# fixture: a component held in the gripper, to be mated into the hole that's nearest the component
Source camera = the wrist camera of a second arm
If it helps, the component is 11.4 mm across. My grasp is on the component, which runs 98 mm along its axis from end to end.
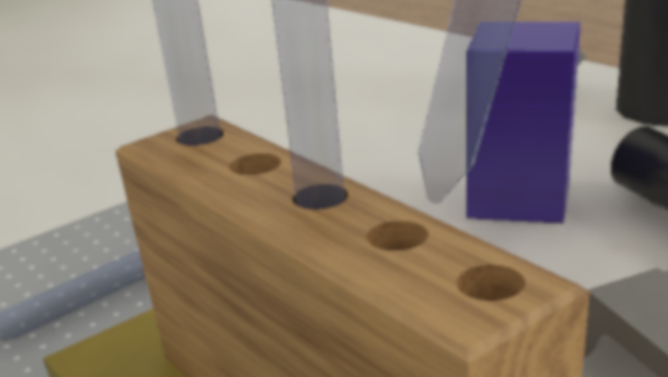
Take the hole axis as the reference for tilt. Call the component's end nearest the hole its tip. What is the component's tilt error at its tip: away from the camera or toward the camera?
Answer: The tip is off by 5° away from the camera.
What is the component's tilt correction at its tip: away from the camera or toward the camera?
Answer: The tip needs 5° toward the camera.
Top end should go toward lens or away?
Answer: away
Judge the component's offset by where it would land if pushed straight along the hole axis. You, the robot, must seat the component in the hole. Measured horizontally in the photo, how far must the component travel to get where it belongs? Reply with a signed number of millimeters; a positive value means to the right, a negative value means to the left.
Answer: -8 mm
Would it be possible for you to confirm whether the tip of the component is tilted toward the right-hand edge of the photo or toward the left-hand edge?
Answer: It is tilted toward the left-hand edge.
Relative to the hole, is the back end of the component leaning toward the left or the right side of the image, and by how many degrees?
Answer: Toward the right side, 14 degrees
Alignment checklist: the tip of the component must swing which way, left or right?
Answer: right
